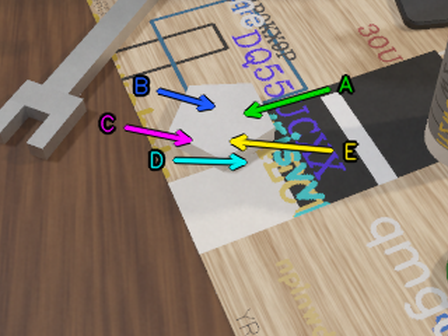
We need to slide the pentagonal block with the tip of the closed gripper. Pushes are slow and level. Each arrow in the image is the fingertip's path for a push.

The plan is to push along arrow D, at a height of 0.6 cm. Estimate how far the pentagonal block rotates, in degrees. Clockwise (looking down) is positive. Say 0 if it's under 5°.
-23
